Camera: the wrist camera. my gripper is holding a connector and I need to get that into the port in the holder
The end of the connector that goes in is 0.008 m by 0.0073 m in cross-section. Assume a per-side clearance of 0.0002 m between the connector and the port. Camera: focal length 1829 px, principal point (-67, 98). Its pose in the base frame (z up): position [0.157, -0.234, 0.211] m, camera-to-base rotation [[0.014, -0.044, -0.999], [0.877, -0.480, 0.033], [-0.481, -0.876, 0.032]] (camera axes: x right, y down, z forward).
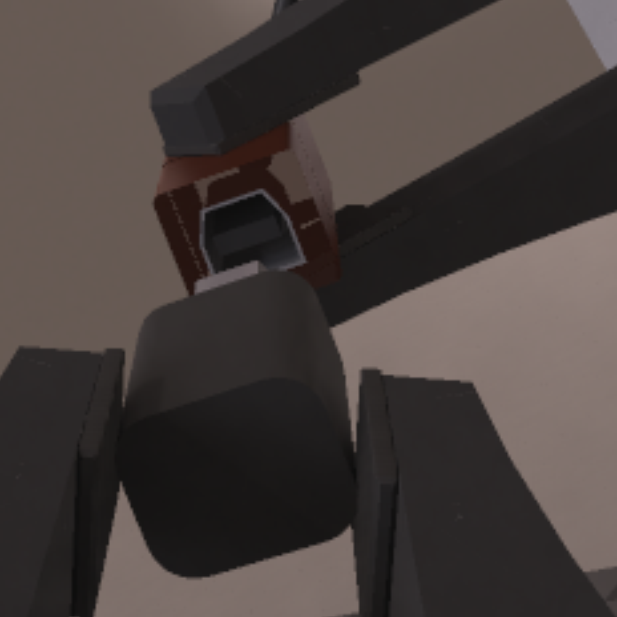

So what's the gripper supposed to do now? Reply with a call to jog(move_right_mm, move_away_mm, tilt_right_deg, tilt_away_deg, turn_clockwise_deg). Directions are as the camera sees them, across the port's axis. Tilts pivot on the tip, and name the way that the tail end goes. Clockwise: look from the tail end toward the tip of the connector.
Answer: jog(0.0, 0.0, 0, 0, 0)

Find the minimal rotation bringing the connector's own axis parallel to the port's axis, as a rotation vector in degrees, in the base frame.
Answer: [0, 0, 0]

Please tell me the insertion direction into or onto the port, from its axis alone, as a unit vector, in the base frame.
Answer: [-0.95, 0.28, 0.12]

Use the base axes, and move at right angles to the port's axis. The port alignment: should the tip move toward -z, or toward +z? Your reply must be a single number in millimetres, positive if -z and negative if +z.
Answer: 0

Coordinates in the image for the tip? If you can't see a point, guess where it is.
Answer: (242, 308)

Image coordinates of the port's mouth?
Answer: (246, 238)

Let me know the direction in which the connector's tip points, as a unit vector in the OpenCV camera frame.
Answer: [0.18, -0.19, 0.97]

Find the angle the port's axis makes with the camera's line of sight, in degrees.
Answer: 16

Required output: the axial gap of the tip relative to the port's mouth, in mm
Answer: 22

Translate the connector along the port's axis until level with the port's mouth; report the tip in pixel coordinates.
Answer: (246, 238)
